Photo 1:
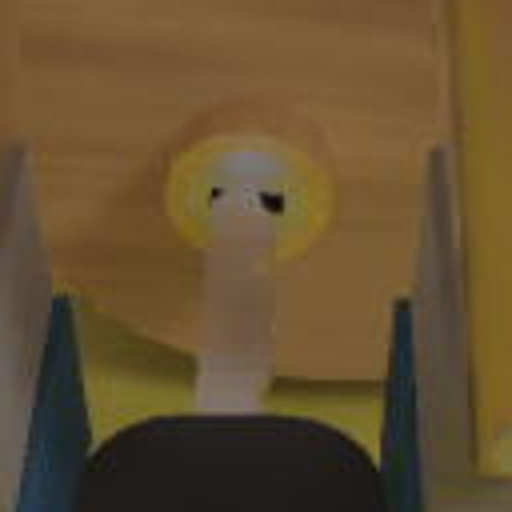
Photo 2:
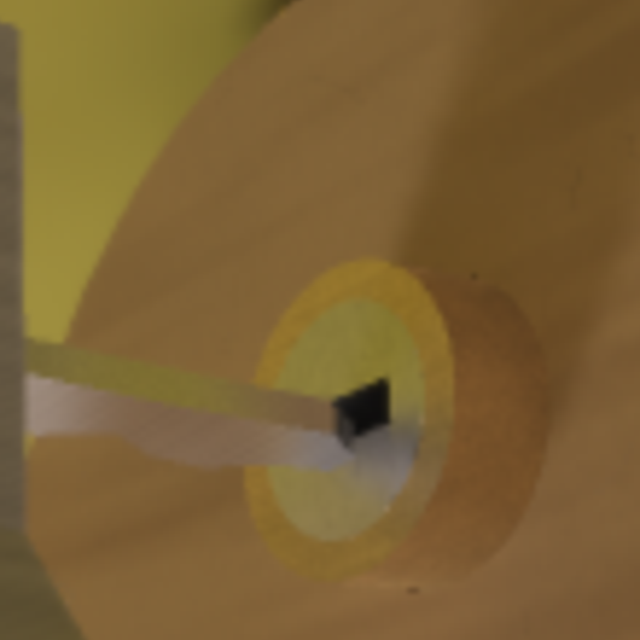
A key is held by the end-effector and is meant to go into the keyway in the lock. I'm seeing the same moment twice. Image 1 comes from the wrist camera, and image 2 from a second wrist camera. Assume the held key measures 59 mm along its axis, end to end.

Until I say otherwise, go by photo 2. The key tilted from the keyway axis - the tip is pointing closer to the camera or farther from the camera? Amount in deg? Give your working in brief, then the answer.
If it were straight, the key would be seen about 51° from end-on
It's seen about 56° from end-on
Its tail end leans 56 - 51 = 5° farther from the camera, so its tip points closer to the camera
Answer: 5° closer
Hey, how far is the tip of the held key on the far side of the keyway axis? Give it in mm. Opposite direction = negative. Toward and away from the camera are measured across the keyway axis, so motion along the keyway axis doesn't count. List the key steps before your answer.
Photo 2: tip at [340, 447], keyway at [342, 419]
Photo 1: tip at [247, 190], keyway at [247, 200]
Let g be the gap along the axis, d the offset away from photo 2's camera, and s the offset downward in photo 2
s ≈ 1.5 mm
In photo 2 it looks -0.2 mm out along the axis: 0.78 g + 0.62 d - 0.01 s = -0.2
In photo 1 it looks -0.2 mm across the axis (right is positive): 0.96 d + 0.28 s = -0.2
Solving: g = 0.3 mm, d = -0.6 mm
Answer: -0.6
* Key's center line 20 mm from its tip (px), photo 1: [239, 325]
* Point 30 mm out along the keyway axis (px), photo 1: [216, 402]
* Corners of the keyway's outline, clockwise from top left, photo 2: [295, 416], [388, 374], [392, 422], [297, 462]
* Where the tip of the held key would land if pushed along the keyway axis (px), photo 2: [344, 448]
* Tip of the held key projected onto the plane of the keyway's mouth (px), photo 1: [247, 188]
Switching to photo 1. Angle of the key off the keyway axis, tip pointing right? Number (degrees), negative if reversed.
-4
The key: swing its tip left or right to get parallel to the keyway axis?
Right
